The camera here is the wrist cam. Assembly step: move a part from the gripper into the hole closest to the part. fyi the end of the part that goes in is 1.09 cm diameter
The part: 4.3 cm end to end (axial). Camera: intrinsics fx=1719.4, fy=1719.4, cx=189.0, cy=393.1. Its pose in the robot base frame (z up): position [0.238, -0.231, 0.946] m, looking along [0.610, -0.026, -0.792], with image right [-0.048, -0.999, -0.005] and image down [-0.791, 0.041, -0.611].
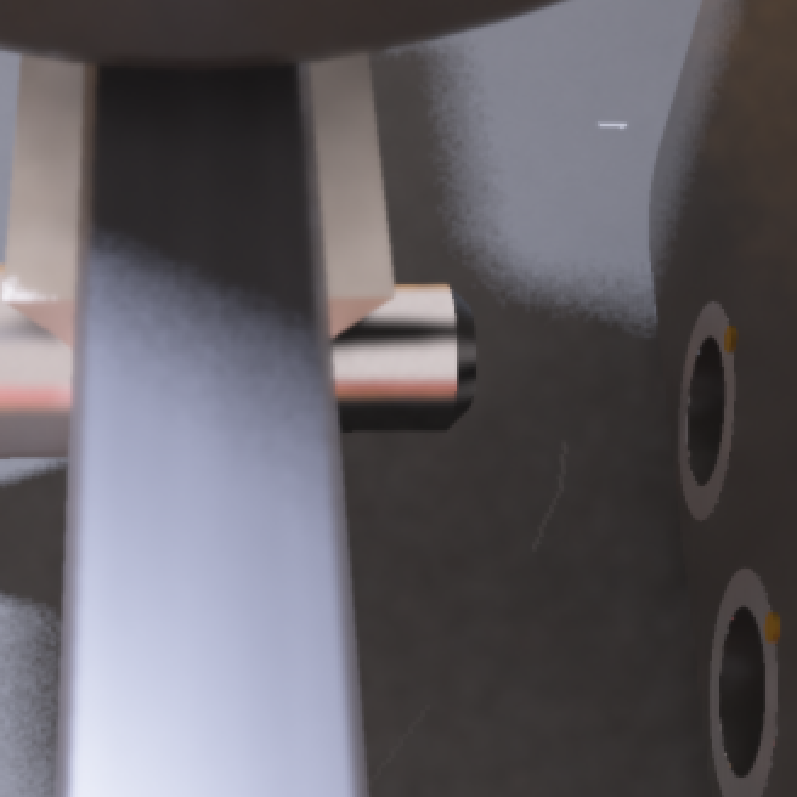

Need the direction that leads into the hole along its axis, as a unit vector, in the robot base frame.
[-0.13, -0.99, 0.00]

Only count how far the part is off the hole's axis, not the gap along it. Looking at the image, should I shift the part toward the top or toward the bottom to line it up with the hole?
Shift it toward the bottom of the image.

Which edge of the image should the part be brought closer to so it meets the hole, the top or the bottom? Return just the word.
bottom

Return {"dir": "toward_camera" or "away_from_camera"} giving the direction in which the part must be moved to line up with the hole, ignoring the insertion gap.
{"dir": "away_from_camera"}

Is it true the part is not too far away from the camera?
Yes

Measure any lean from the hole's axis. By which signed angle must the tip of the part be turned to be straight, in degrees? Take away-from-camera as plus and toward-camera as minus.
-3°

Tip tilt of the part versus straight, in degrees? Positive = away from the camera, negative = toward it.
+3°

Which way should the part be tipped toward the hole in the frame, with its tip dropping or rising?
dropping

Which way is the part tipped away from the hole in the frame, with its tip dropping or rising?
rising

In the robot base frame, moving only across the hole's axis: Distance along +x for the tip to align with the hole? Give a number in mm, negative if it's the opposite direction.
0.3

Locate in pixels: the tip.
(467, 357)

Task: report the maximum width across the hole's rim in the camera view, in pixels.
151

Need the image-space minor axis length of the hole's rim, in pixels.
37

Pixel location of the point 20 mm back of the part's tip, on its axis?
(196, 359)

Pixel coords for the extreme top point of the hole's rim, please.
(710, 336)

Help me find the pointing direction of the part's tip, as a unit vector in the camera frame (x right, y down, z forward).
[1.00, -0.01, 0.01]

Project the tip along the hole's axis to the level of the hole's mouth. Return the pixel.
(722, 371)
